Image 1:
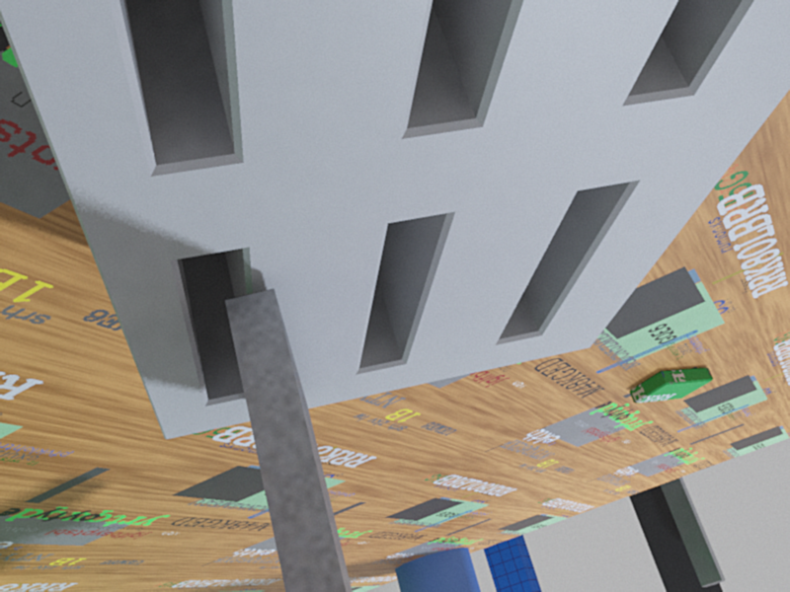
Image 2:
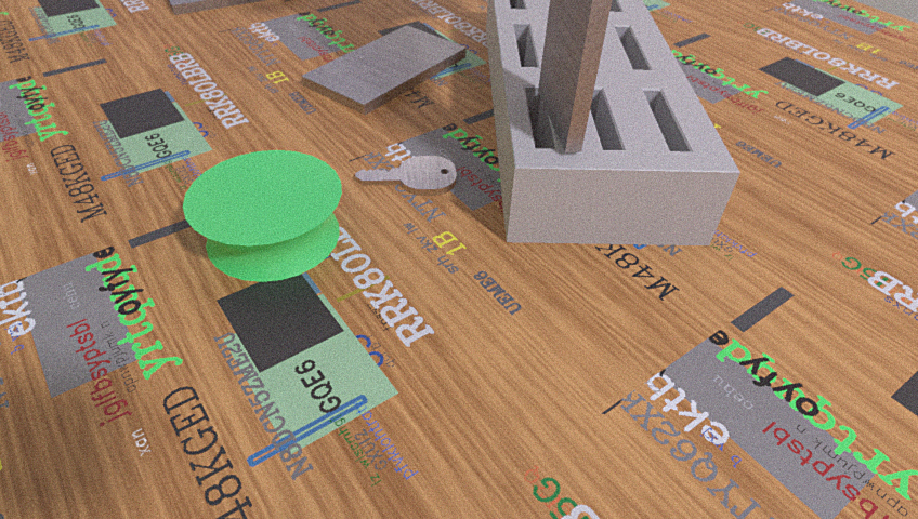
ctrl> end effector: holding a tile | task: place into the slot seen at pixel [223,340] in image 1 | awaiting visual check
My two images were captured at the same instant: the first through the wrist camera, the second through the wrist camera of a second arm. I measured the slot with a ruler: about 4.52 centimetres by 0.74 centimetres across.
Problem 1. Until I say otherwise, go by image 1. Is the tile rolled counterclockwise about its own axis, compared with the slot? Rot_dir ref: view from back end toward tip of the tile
yes

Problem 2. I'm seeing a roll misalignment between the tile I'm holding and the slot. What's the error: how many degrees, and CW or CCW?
7° CCW

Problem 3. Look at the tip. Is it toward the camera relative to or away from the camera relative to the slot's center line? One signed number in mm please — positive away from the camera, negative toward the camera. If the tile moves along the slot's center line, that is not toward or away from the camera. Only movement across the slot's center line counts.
6.5

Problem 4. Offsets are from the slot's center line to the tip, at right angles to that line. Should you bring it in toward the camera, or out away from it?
In toward the camera

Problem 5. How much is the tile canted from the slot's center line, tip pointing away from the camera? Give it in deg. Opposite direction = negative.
0
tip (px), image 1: (272, 360)
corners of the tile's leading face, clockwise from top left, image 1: (224, 299), (273, 287), (307, 404), (272, 413)
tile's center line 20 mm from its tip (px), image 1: (303, 495)
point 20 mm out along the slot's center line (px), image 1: (252, 481)
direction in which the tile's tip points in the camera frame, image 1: [-0.26, -0.87, 0.41]
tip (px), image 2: (558, 119)
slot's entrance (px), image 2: (539, 114)
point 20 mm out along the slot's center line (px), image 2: (545, 66)
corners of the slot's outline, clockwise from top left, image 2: (524, 85), (542, 86), (556, 147), (535, 147)
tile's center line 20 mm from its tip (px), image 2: (566, 70)
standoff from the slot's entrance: 1.7 mm
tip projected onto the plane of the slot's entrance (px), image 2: (557, 123)
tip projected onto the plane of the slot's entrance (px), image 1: (270, 349)

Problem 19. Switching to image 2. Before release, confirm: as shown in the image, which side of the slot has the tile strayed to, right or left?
Right
